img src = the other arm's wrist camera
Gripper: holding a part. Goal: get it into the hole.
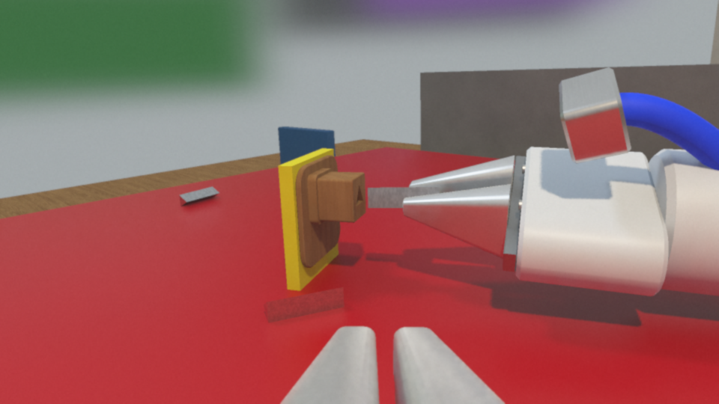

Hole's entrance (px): (359, 197)
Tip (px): (369, 197)
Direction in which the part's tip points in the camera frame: [-0.95, 0.00, 0.32]
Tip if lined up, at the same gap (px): (370, 197)
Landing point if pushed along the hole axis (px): (359, 197)
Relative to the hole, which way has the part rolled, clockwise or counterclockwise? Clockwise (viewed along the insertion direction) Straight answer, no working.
Counterclockwise
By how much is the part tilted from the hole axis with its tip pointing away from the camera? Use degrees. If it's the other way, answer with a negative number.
0.7
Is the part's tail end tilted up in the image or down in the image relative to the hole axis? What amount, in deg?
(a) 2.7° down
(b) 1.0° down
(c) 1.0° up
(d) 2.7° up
d
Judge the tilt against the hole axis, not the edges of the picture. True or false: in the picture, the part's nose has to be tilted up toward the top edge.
True
